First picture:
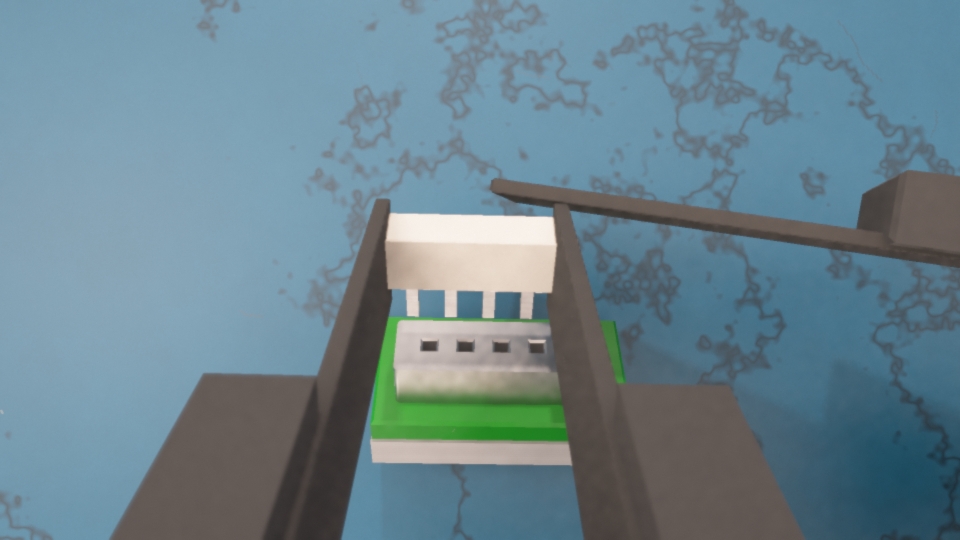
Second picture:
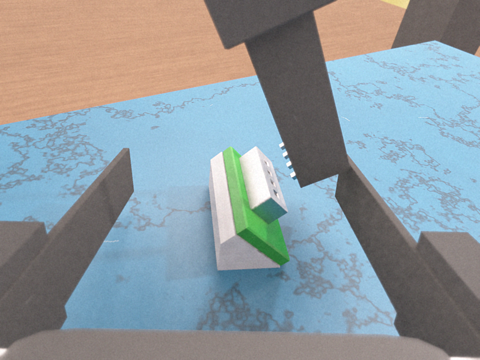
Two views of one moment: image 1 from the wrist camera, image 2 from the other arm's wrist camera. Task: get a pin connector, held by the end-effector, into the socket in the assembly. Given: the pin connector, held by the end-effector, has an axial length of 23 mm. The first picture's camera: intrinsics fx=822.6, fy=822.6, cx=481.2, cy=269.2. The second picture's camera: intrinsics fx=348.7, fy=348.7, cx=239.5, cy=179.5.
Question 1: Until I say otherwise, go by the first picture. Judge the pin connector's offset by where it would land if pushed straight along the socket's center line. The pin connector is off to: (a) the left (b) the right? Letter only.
a
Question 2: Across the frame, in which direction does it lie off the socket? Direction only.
left
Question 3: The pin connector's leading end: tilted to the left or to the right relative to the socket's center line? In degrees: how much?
0°
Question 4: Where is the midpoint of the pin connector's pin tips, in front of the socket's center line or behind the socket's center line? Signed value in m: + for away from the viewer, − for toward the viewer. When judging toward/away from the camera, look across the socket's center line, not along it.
0.000
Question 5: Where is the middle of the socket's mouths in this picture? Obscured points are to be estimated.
(483, 345)
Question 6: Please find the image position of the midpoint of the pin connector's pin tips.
(469, 313)
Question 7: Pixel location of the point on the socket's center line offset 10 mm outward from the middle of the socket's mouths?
(484, 313)
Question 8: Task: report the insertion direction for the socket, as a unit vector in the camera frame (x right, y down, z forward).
[-0.03, 0.75, 0.66]
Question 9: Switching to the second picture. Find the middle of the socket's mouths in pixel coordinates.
(271, 177)
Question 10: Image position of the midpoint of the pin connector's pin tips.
(286, 161)
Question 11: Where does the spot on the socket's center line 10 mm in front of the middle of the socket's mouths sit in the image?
(287, 166)
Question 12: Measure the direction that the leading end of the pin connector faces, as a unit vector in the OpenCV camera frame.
[-0.80, 0.52, 0.30]
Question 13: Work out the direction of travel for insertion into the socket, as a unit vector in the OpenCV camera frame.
[-0.78, 0.54, 0.33]
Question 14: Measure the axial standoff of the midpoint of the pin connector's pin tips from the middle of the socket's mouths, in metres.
0.010 m
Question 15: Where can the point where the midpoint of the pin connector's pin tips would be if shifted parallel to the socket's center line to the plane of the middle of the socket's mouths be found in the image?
(269, 172)
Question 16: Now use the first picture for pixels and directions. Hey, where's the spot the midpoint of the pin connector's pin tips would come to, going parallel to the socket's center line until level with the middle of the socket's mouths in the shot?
(468, 346)
